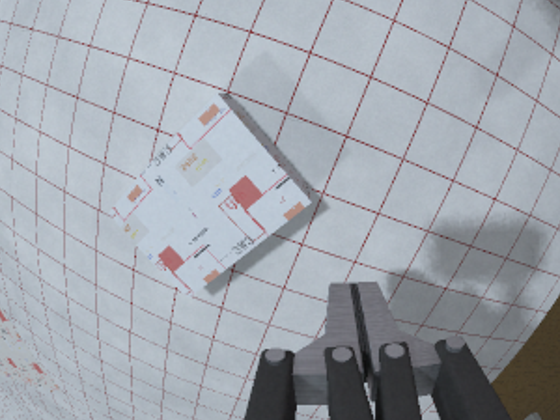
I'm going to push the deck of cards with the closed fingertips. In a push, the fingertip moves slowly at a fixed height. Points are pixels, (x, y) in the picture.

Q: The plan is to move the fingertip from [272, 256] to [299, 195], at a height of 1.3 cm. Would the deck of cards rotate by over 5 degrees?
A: Yes
